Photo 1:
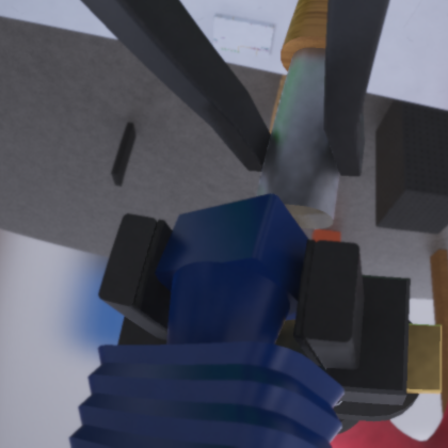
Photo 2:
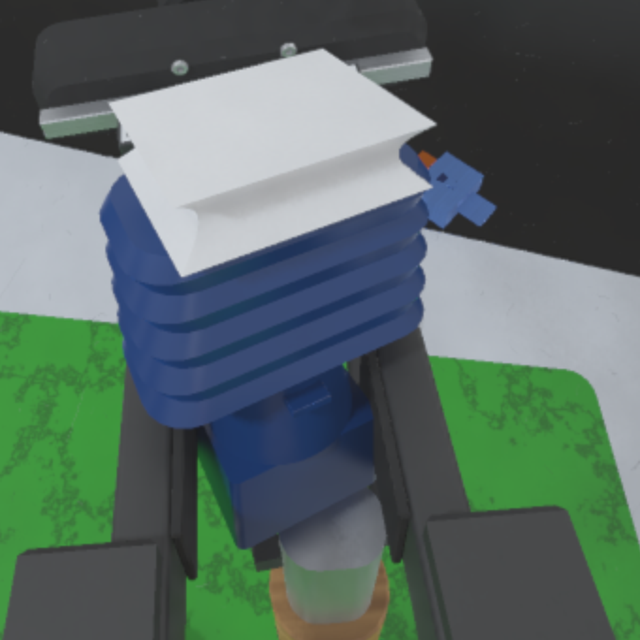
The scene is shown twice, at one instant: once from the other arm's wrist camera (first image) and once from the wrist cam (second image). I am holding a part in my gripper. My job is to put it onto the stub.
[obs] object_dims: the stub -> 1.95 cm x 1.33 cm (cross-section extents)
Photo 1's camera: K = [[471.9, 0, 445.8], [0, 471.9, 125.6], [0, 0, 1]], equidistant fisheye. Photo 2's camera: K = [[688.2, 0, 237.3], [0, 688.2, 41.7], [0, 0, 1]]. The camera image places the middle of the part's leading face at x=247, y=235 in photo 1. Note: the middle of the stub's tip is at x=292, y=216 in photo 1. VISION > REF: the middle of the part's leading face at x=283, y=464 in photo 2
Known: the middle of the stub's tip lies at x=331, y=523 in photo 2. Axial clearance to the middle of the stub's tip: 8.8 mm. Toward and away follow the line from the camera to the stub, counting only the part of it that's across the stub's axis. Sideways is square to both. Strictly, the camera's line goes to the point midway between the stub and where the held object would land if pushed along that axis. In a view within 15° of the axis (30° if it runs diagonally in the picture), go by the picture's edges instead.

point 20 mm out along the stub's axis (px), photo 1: x=280, y=298
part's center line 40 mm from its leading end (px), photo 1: x=202, y=409
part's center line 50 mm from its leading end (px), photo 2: x=269, y=238
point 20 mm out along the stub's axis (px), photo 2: x=333, y=487
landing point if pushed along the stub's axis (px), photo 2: x=284, y=480
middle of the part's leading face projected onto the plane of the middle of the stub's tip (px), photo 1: x=255, y=199
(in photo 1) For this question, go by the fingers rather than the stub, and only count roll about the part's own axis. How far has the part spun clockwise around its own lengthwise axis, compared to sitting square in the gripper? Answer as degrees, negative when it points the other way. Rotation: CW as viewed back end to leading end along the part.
-23
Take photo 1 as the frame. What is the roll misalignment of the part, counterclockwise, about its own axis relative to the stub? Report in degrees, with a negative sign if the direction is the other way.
23
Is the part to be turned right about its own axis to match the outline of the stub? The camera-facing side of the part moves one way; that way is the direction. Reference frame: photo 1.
yes
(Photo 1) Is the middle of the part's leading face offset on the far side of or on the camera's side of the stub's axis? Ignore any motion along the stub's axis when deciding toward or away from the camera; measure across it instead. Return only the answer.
camera's side
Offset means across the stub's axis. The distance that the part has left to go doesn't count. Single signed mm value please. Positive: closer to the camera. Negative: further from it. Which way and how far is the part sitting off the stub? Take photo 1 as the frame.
5
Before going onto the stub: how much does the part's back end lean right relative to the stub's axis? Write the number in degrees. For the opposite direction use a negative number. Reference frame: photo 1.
-4
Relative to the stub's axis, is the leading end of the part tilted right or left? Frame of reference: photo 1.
right
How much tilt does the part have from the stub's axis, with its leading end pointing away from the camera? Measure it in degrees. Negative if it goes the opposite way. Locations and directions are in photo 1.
18
